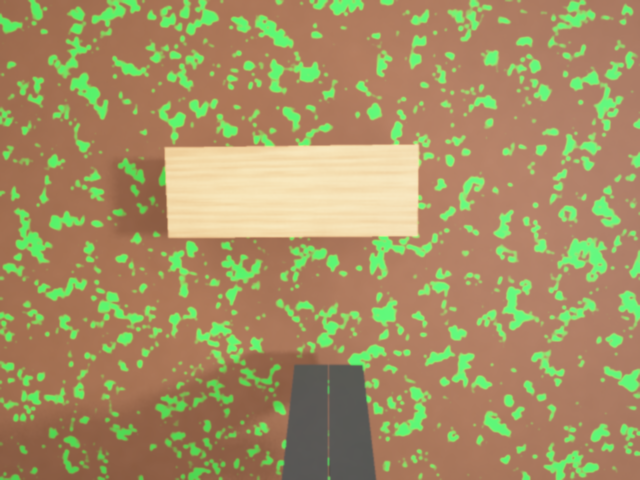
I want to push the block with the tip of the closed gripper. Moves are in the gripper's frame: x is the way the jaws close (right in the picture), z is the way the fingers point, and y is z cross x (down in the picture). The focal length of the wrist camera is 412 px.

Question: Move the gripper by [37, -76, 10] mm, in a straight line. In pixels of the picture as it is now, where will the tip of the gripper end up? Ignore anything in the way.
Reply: [449, 166]

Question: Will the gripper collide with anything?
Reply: Yes.

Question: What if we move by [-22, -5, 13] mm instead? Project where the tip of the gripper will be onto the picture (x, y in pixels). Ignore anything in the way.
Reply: [270, 348]

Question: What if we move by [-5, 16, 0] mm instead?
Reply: [315, 414]

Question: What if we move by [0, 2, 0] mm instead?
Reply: [328, 385]
